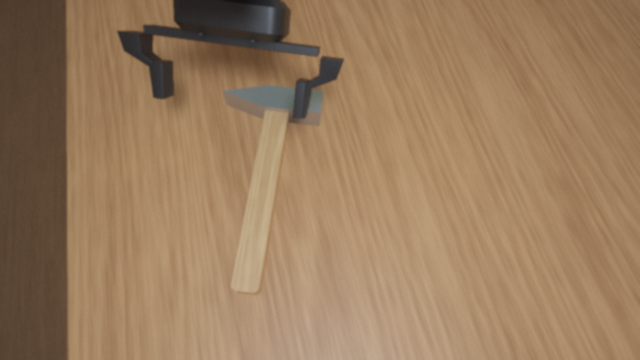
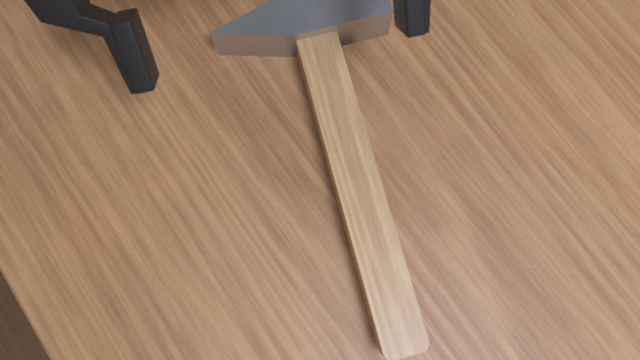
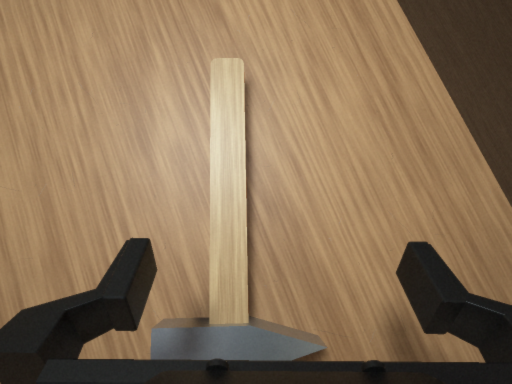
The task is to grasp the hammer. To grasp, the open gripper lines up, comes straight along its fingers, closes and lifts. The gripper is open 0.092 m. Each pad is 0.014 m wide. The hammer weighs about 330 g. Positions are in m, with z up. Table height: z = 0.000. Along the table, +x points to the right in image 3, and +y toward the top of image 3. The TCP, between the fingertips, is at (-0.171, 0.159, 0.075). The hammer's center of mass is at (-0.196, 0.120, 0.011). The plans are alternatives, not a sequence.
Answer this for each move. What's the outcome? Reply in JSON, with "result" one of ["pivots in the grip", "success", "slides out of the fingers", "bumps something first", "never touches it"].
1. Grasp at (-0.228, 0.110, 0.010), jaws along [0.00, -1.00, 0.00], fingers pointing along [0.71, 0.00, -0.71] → {"result": "success"}
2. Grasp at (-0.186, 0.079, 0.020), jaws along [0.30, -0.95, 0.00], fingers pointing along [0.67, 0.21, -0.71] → {"result": "bumps something first"}
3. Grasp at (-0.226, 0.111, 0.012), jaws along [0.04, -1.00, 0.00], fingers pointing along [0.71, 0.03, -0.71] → {"result": "success"}
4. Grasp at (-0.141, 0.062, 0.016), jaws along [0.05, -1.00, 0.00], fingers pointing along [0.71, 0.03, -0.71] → {"result": "bumps something first"}
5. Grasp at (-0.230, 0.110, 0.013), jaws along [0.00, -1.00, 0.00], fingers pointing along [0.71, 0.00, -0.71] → {"result": "success"}
